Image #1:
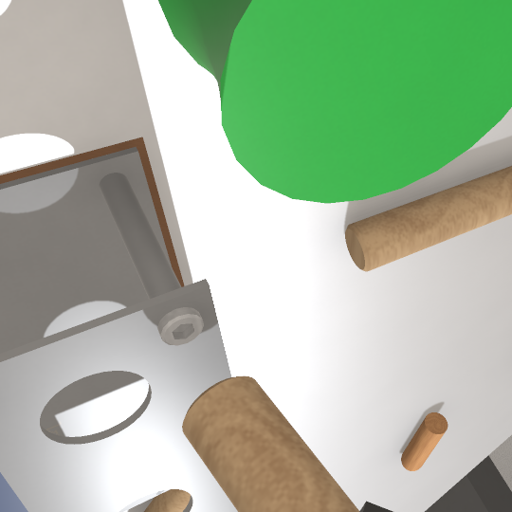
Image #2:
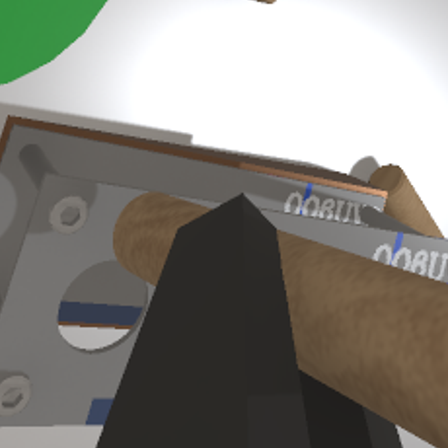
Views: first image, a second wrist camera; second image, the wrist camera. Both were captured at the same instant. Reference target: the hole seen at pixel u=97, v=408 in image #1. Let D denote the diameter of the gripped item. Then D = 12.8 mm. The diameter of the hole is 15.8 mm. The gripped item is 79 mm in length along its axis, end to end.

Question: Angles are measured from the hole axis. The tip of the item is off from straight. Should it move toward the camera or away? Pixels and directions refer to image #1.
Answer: away
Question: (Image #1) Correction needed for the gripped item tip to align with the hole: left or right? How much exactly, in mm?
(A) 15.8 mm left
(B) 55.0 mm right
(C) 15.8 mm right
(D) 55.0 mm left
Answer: A
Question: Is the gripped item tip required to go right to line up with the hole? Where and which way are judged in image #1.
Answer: no
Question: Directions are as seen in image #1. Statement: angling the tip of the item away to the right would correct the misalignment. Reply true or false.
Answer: true
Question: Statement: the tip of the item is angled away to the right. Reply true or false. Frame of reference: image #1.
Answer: false
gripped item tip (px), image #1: (218,403)
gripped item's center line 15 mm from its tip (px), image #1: (271,475)
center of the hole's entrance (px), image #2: (104,306)
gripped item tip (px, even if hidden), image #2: (146,231)
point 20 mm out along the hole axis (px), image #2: (140,369)
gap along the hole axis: 8.4 mm
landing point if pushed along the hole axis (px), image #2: (131,214)
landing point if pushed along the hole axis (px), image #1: (200,364)
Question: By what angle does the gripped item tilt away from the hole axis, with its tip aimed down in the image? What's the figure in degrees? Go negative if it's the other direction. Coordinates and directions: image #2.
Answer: 8
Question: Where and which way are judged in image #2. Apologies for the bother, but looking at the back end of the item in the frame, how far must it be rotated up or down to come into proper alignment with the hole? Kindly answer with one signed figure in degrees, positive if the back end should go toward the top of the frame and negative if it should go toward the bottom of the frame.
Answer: -8°
